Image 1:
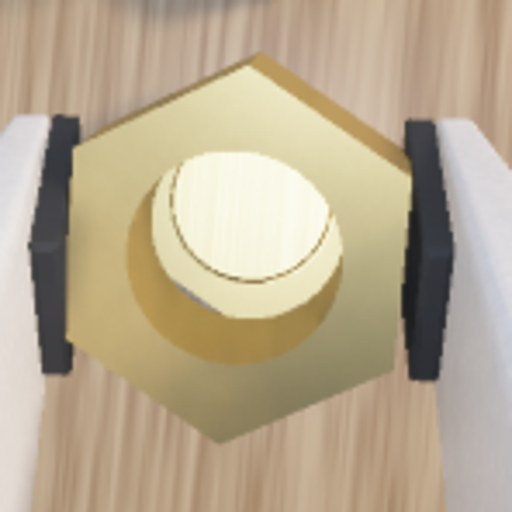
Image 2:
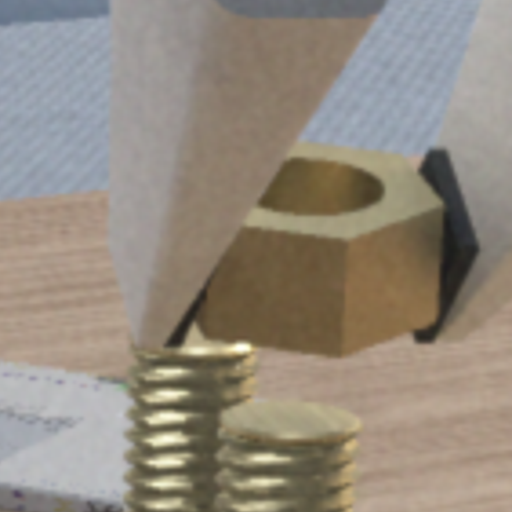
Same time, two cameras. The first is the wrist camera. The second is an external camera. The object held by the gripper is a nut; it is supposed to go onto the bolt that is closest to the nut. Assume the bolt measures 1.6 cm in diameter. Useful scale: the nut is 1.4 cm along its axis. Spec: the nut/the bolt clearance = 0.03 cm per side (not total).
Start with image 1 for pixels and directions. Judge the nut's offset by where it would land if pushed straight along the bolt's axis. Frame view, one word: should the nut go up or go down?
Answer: up

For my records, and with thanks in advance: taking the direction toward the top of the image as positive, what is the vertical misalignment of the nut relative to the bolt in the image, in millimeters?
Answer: -2 mm

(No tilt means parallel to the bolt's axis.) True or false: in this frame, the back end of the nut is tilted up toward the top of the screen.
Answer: False

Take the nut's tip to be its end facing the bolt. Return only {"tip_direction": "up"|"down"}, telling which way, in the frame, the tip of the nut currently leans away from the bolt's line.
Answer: {"tip_direction": "up"}

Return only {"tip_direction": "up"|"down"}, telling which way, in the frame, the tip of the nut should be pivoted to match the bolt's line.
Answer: {"tip_direction": "down"}

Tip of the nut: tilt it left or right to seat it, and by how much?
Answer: Left by 3.3°

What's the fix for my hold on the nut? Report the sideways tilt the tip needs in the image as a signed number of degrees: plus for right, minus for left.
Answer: -3.3°
